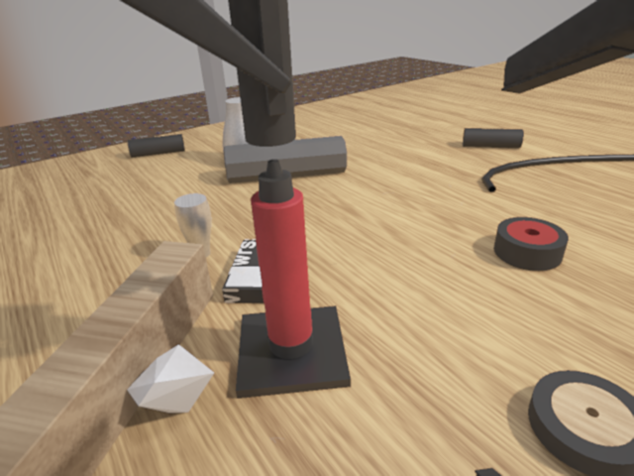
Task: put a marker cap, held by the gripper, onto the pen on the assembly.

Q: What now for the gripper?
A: It's lined up and straight, so push it straight on.
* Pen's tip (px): (273, 160)
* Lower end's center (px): (270, 138)
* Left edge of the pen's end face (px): (267, 161)
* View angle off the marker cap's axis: 72°
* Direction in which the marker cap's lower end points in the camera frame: [0.04, 0.86, 0.51]
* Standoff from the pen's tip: 9 mm
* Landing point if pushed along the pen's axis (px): (273, 161)
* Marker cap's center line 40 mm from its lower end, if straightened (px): (258, 17)
